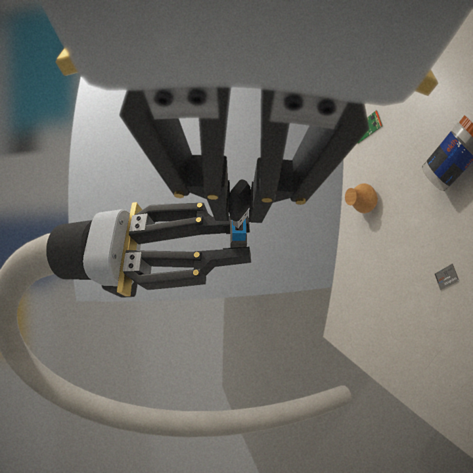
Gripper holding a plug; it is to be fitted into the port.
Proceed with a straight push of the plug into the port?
Not yet. Tilt the plug's back end 3 degrees to the right and 3 degrees away from the viewer, pivoting on its tip. Turn it 36 degrees anticlockwise, as seen from its back end. Shift the plug 1.0 mm to the left and 9.0 mm away from the viewer. Then push it straight in.
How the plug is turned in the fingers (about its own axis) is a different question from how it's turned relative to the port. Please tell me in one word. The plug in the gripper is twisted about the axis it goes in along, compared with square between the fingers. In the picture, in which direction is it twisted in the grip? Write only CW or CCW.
CW
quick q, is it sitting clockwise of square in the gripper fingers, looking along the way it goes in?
yes
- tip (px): [240, 219]
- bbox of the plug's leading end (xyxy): [232, 211, 248, 228]
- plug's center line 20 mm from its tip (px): [239, 204]
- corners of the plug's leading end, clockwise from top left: [242, 211], [248, 214], [238, 228], [232, 225]
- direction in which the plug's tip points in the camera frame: [0.02, 0.39, 0.92]
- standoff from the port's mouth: 19.6 mm
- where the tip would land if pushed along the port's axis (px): [239, 233]
